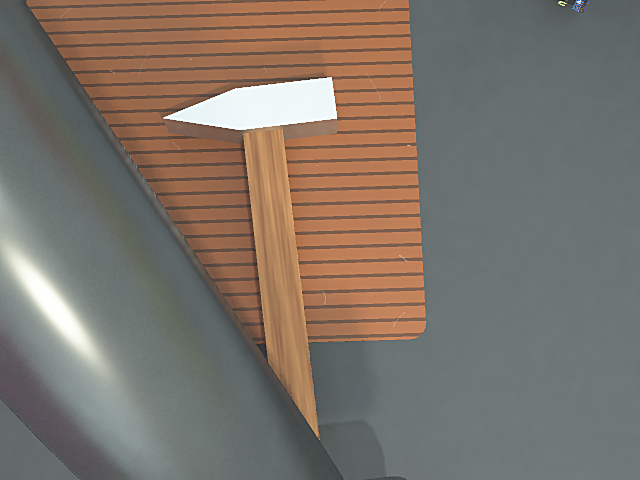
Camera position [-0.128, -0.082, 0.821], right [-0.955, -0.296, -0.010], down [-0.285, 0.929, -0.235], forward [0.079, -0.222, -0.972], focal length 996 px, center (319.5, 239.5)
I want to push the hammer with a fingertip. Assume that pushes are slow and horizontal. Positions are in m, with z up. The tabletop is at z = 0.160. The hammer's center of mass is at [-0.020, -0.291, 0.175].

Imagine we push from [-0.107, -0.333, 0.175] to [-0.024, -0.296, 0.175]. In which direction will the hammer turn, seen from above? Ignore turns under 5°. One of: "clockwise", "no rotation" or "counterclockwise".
no rotation
